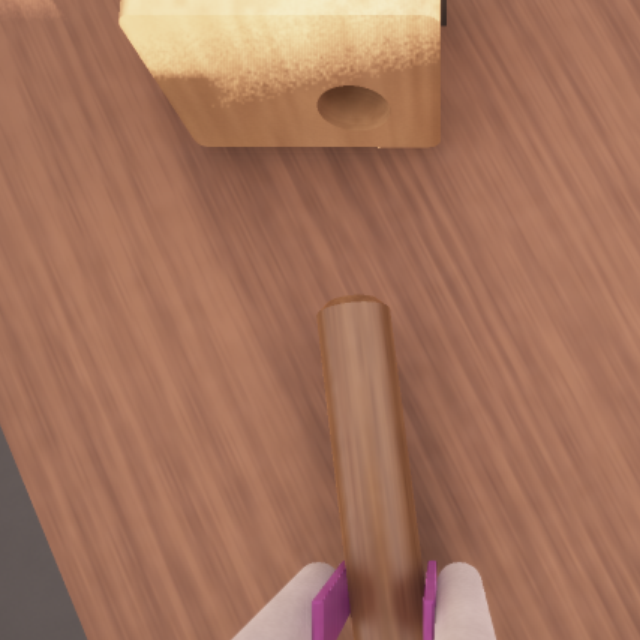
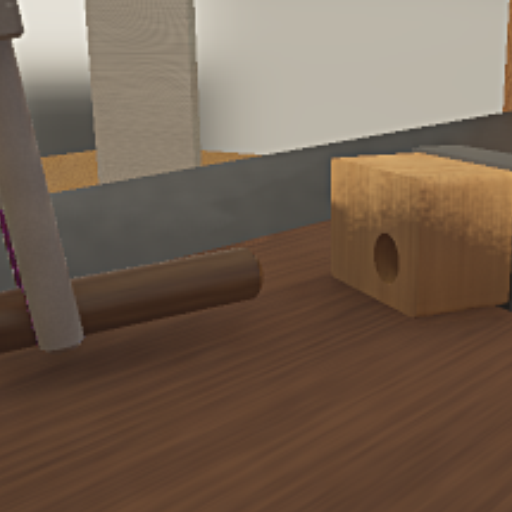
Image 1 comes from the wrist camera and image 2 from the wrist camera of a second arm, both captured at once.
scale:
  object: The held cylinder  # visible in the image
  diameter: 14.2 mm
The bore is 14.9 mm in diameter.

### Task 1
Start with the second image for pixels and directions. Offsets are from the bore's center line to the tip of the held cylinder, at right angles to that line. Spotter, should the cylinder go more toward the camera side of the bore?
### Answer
No
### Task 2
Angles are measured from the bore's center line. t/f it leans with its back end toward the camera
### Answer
true
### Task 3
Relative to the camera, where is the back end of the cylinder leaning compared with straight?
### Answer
Toward the camera
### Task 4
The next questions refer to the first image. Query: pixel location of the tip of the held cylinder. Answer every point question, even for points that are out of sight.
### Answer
(352, 303)
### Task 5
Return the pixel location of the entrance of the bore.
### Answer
(354, 109)
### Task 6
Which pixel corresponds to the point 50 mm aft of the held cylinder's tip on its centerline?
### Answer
(383, 562)
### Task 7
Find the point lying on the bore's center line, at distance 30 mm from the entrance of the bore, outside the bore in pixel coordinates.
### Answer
(351, 249)
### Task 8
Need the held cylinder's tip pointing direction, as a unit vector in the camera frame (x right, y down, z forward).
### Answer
[-0.13, -0.99, 0.10]
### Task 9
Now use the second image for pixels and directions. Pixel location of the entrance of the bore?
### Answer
(386, 258)
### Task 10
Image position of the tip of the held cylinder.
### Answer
(254, 271)
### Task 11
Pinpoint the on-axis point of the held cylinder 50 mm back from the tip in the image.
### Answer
(72, 308)
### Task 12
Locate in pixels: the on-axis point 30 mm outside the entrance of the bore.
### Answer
(291, 269)
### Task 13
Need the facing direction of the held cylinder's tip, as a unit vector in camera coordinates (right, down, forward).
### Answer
[0.84, -0.20, 0.50]
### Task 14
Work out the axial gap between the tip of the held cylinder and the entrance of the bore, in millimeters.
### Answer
41.4 mm
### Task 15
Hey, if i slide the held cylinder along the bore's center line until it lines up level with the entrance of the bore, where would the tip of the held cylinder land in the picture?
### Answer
(387, 256)
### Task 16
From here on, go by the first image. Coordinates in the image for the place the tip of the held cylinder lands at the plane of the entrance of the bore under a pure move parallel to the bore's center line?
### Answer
(356, 106)
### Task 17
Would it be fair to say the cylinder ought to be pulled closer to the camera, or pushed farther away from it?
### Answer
pushed
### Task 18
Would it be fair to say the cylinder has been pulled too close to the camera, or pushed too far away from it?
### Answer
pulled
